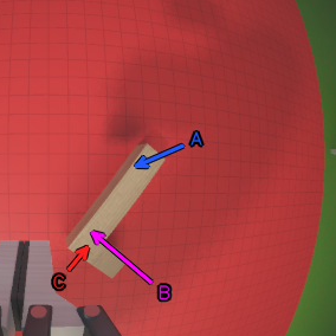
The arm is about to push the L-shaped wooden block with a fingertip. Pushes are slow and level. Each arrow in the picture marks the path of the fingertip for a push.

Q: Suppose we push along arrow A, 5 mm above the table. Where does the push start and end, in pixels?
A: From (182, 145) to (136, 165)

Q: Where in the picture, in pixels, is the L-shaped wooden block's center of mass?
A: (112, 213)

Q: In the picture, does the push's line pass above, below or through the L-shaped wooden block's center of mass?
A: Above it

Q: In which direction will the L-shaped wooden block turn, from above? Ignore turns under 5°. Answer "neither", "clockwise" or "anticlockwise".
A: anticlockwise
